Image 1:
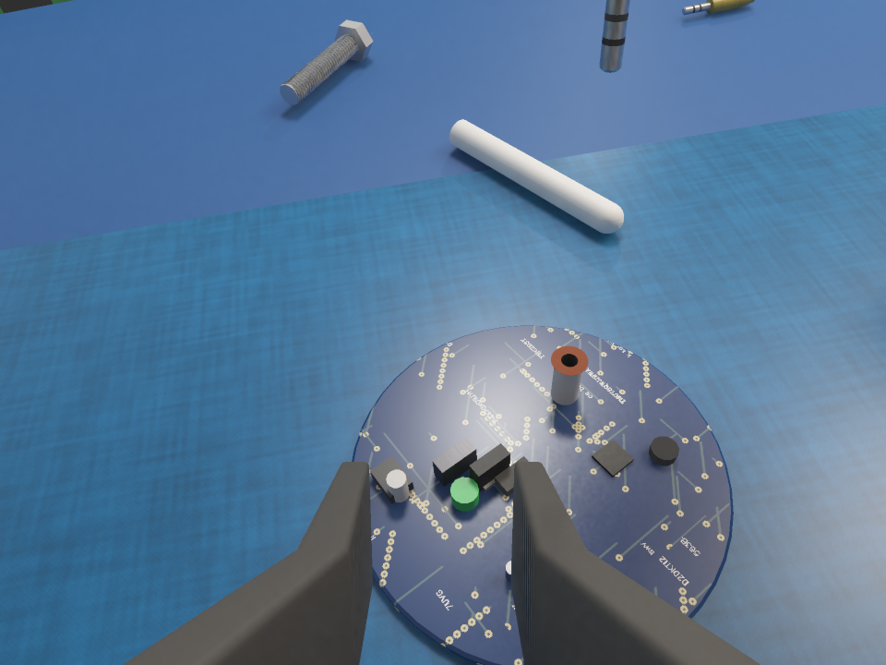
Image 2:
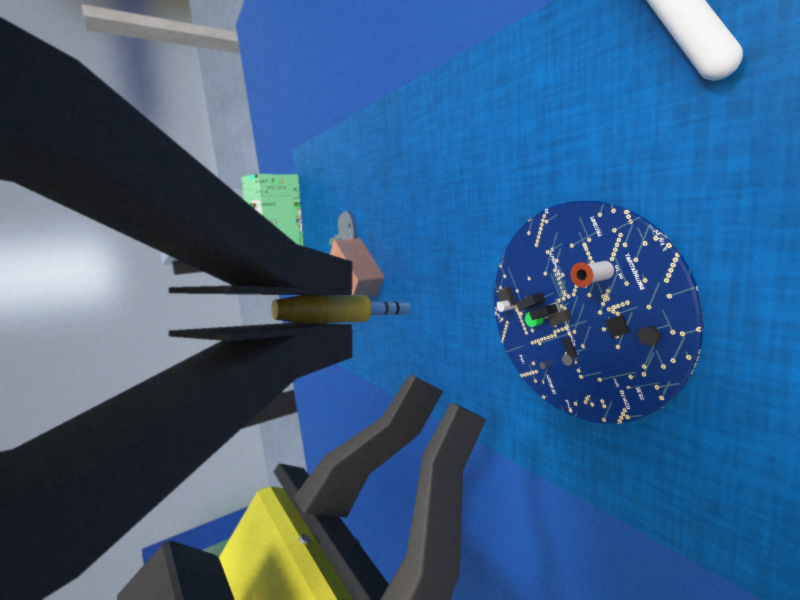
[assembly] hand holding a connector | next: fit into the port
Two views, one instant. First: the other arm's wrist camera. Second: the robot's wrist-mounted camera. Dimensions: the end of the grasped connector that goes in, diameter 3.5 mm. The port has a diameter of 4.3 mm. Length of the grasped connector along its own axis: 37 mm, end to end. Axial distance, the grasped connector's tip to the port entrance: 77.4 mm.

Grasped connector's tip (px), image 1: [609, 70]
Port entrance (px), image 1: [569, 360]
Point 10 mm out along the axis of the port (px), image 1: [573, 335]
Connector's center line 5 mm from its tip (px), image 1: [613, 37]
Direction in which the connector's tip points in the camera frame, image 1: [0.05, 0.75, 0.65]
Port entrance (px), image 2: [581, 274]
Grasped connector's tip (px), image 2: [408, 307]
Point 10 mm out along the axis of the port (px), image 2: [564, 278]
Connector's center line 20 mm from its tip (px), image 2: [343, 308]
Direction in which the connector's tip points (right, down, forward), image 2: [0.81, 0.00, 0.58]
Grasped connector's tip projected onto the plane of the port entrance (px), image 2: [579, 274]
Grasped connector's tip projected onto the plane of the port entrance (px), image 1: [566, 360]
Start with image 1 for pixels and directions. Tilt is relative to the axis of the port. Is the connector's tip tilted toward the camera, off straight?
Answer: Yes.
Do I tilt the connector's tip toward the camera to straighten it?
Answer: No.
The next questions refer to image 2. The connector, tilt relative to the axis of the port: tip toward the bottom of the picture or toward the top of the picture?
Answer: Down
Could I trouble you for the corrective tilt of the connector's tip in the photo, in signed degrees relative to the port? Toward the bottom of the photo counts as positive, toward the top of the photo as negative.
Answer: -8°
